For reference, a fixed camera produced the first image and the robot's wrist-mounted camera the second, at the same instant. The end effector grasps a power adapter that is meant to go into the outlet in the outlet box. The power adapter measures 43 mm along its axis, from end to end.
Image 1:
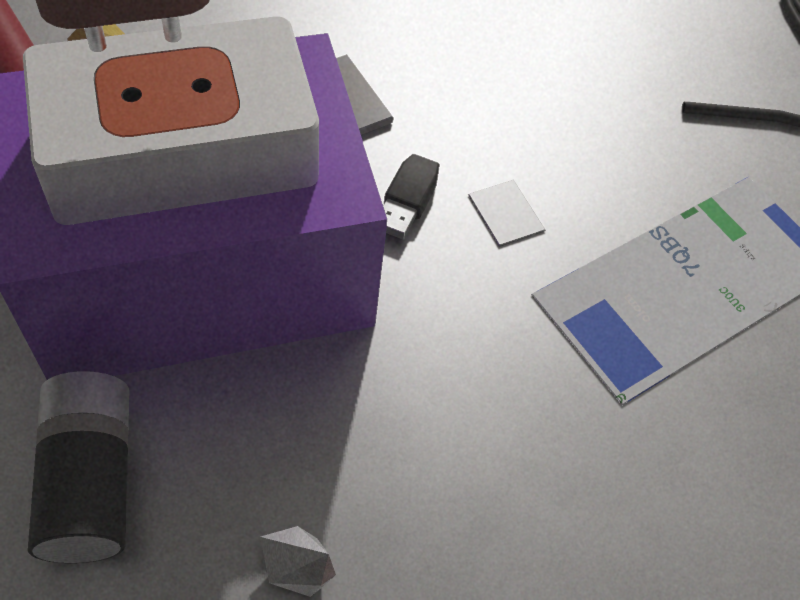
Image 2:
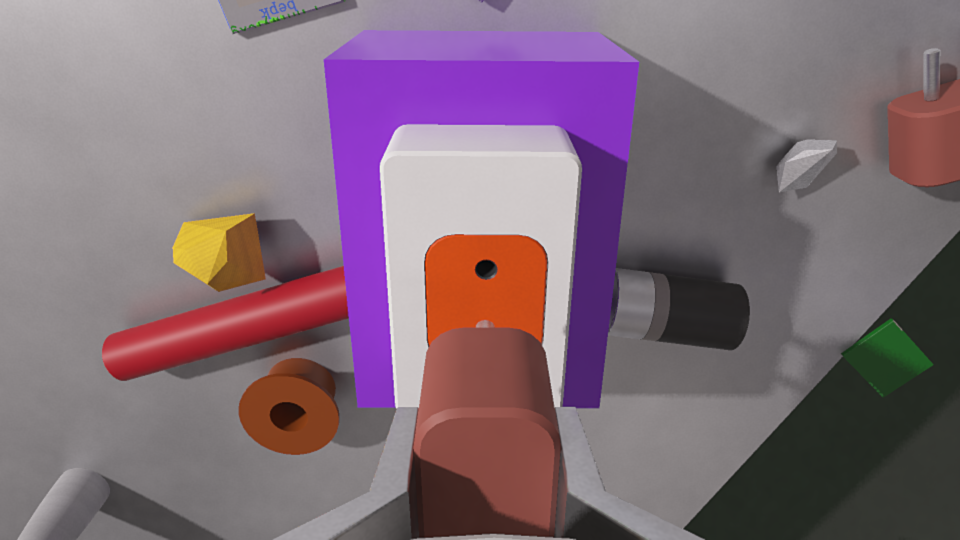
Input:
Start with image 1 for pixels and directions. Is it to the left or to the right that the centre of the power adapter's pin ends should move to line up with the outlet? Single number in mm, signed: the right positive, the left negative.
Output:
5
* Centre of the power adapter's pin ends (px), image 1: (136, 42)
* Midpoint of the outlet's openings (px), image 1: (166, 90)
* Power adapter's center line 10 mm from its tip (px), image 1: (129, 12)
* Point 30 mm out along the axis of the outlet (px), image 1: (150, 3)
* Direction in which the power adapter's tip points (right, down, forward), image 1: [-0.08, 0.53, 0.85]
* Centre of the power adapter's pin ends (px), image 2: (485, 362)
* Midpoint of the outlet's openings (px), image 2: (485, 303)
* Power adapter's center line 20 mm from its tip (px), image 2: (485, 419)
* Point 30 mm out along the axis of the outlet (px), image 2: (486, 374)
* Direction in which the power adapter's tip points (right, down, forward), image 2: [0.00, -0.45, 0.89]
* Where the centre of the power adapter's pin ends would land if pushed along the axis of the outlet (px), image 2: (484, 321)
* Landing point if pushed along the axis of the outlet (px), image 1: (146, 92)
